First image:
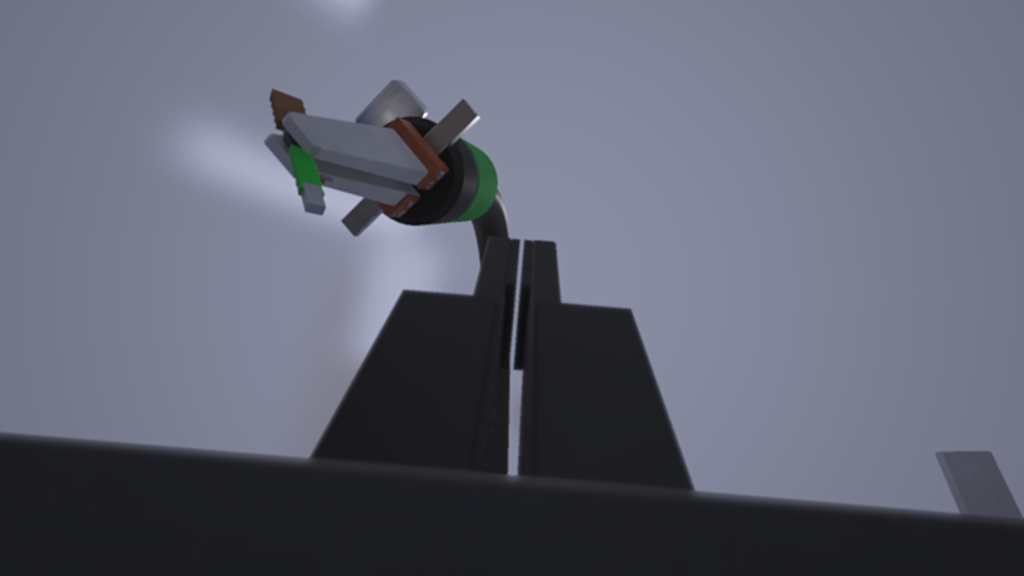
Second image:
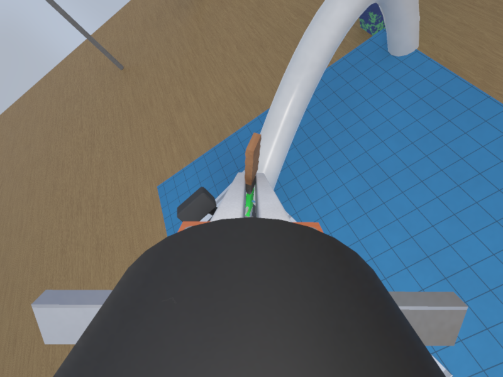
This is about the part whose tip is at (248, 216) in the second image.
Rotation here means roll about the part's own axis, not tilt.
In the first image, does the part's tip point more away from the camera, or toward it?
Toward
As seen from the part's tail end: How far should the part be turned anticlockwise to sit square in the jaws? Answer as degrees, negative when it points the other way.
19
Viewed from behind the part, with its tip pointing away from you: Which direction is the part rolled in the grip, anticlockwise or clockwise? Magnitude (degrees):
Clockwise, 19 degrees
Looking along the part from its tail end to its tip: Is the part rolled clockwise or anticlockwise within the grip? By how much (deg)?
Clockwise, 19 degrees
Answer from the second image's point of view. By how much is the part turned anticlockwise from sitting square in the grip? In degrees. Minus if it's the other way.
-19
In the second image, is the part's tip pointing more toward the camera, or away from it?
Away
